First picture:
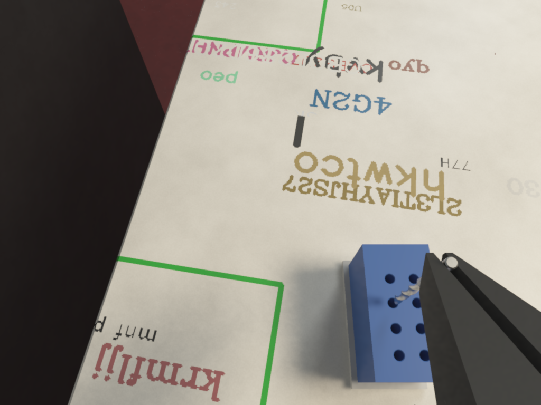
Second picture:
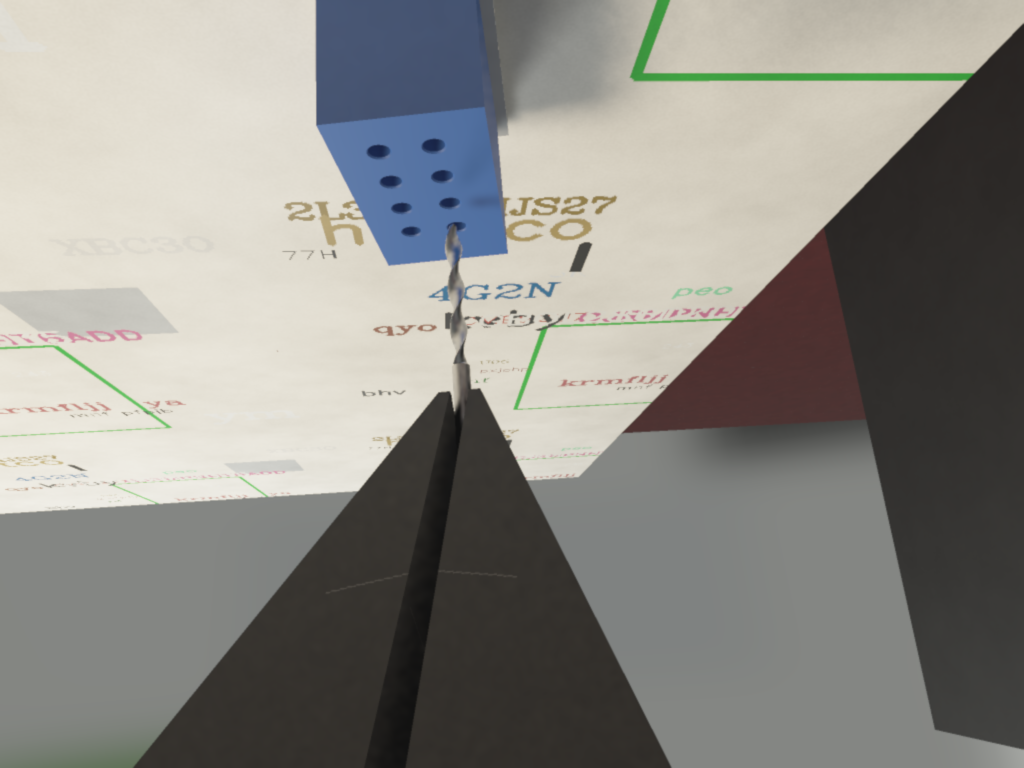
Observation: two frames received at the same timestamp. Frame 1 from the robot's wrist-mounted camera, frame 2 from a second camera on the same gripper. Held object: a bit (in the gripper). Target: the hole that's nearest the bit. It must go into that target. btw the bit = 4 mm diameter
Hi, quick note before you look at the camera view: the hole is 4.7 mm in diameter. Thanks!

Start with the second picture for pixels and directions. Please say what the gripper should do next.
It's lined up and straight, so guide it straight in.
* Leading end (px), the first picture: [396, 300]
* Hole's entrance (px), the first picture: [392, 303]
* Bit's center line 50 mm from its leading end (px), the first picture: [438, 271]
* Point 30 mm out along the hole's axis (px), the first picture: [413, 289]
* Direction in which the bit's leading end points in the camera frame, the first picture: [0.00, 0.42, 0.91]
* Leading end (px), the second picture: [452, 228]
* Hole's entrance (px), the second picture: [450, 203]
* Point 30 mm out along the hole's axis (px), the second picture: [457, 321]
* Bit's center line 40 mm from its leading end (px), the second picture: [462, 391]
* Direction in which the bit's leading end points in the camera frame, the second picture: [-0.08, -0.95, 0.29]
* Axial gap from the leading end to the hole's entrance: 6.5 mm
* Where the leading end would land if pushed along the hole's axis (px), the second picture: [451, 203]
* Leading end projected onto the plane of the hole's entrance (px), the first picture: [392, 302]
